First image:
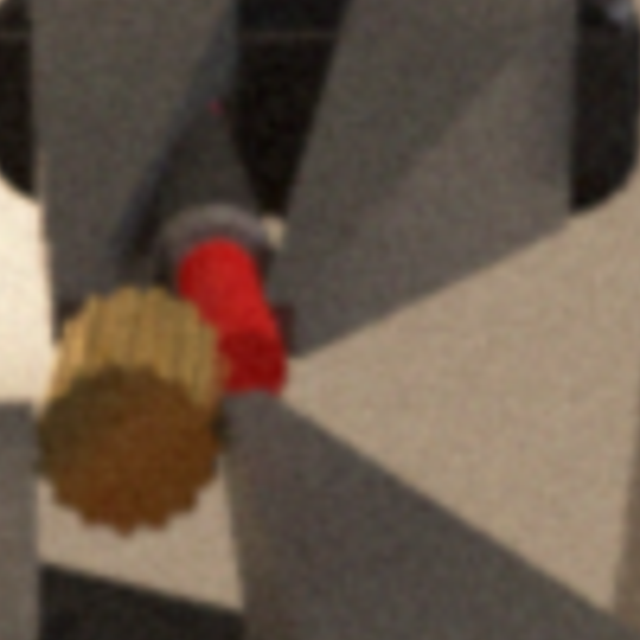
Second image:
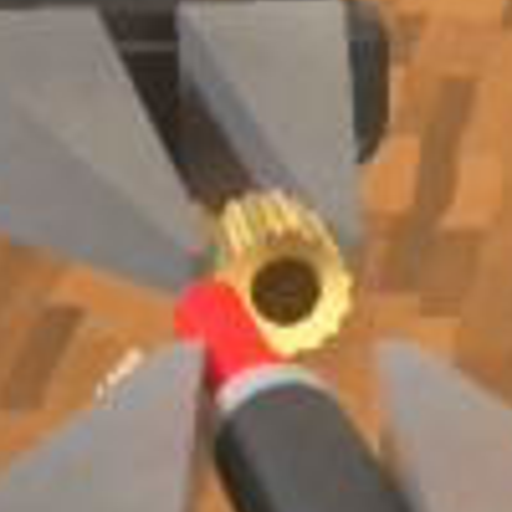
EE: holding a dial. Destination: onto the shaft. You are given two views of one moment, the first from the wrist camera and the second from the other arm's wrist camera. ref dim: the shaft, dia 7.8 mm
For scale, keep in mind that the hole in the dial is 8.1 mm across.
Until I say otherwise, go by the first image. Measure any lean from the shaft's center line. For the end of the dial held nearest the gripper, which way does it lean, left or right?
left
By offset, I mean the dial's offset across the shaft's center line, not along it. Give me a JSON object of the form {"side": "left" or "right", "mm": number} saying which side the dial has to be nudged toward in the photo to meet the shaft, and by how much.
{"side": "right", "mm": 8.5}
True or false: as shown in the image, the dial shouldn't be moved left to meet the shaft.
True
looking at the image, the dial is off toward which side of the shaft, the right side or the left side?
the left side
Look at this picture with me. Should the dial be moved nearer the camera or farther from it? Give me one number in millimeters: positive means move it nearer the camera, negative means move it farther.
-2.7 mm
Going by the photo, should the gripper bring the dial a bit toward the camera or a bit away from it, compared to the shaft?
A bit away from the camera, 2.7 mm.
